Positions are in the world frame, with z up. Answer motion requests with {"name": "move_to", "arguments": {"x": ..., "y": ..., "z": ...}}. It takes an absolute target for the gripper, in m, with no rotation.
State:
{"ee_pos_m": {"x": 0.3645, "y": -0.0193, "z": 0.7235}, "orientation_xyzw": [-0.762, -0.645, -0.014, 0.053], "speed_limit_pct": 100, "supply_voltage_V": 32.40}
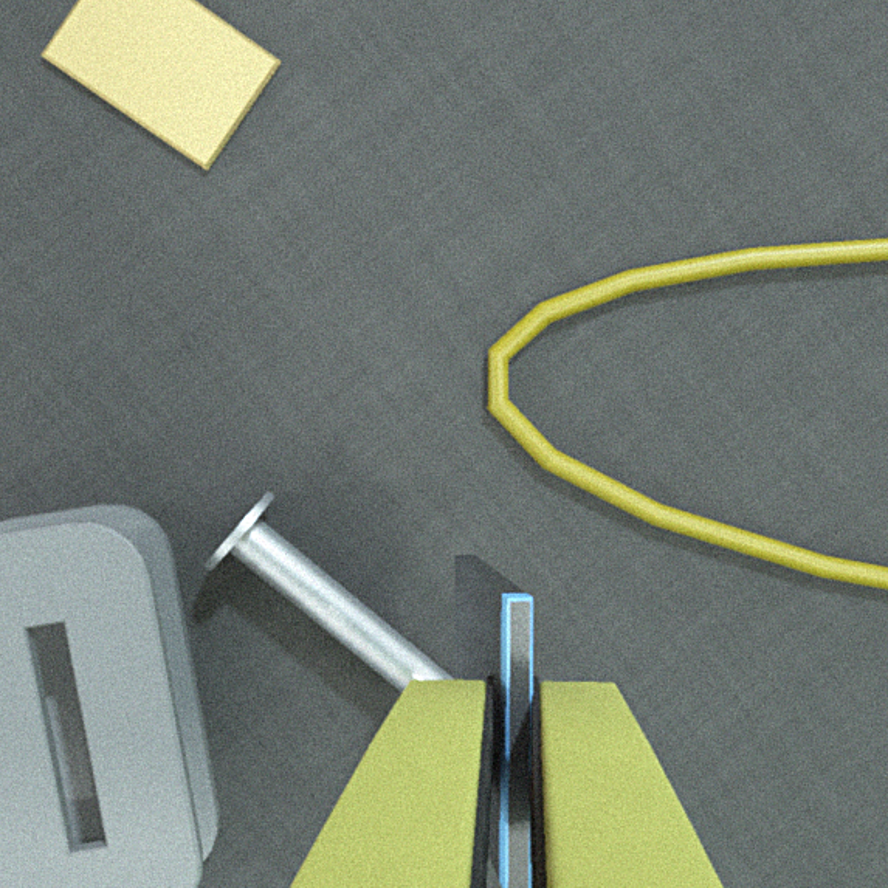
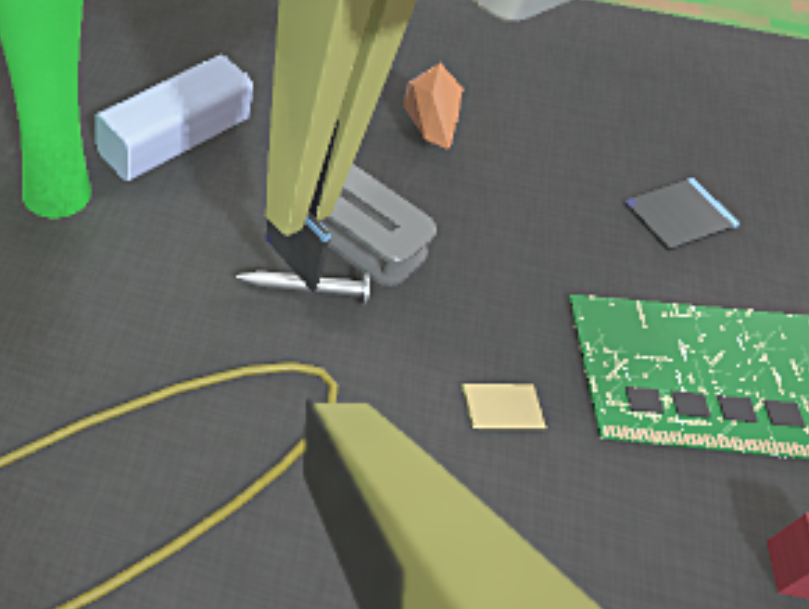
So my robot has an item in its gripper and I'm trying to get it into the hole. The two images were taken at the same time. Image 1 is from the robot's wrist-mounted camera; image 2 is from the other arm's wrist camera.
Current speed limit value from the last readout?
100%
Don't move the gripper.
{"name": "move_to", "arguments": {"x": 0.3645, "y": -0.0193, "z": 0.7235}}
